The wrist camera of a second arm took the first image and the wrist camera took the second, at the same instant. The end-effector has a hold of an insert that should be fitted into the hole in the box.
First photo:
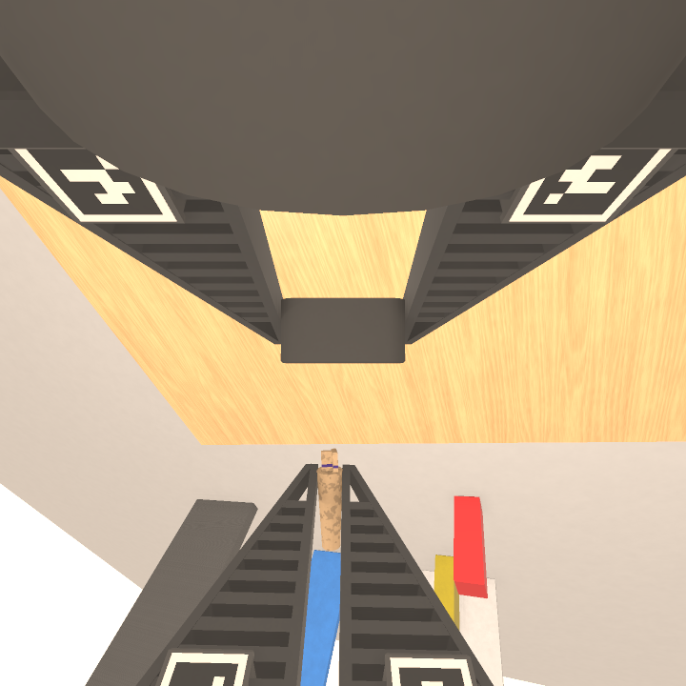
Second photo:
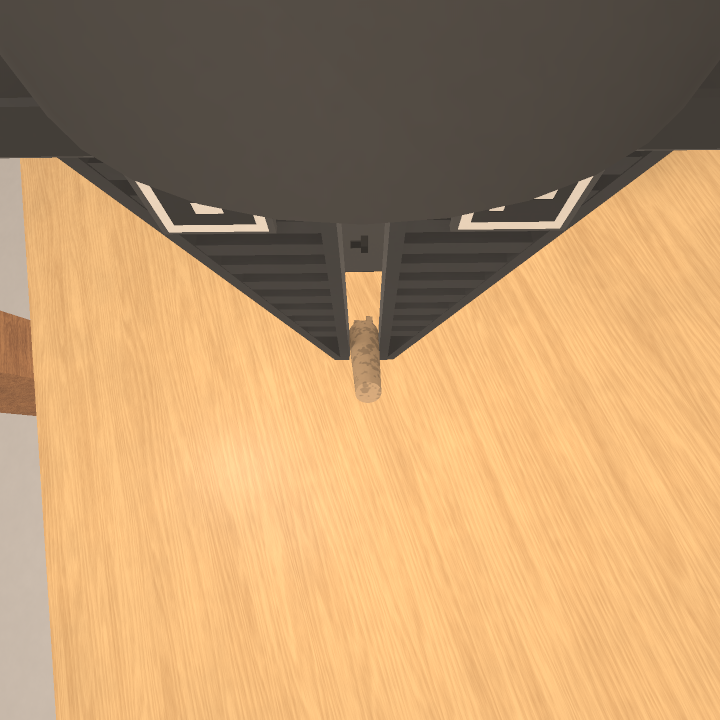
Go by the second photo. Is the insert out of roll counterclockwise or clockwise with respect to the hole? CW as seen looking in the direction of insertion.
Clockwise

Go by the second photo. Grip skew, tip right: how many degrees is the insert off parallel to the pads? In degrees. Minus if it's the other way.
-3

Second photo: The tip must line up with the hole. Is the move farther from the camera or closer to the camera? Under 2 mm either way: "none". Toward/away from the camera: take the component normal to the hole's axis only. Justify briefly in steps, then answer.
The second photo: tip at (362, 323), hole at (359, 244)
The first photo: tip at (329, 450), hole at (326, 361)
Let g be the gap along the axis, d the offset away from the second photo's camera, and s the offset to the right in the second photo
s ≈ -0.1 mm
In the second photo it looks 22.0 mm out along the axis: 0.34 g + 0.94 d = 22.0
In the first photo it looks 29.2 mm out along the axis: 1.0 g - 0.03 d = 29.2
Solving: g = 29.6 mm, d = 12.7 mm
Final answer: Closer

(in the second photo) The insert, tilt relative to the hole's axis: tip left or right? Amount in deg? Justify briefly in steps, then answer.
Tip at (362, 323)
30 mm back along its center line: (368, 391)
If it were straight, that would be at (365, 391)
The difference has a component of 3.0 px right
At about 4.36 px/mm, that's 3.0 / 4.36 = 0.7 mm
Its back end leans asin(0.7 / 30) = 1° that way, so its tip points left
Final answer: Left, 1°

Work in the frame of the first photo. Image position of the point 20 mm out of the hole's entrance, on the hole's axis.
(326, 429)

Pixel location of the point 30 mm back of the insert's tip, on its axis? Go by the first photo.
(331, 543)

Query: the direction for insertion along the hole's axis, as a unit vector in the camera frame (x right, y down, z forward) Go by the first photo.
[0.00, -1.00, 0.02]

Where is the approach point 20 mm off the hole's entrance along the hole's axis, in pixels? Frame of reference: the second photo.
(360, 268)

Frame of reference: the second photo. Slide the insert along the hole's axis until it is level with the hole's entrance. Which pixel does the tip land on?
(360, 279)

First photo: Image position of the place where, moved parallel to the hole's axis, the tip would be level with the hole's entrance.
(329, 359)
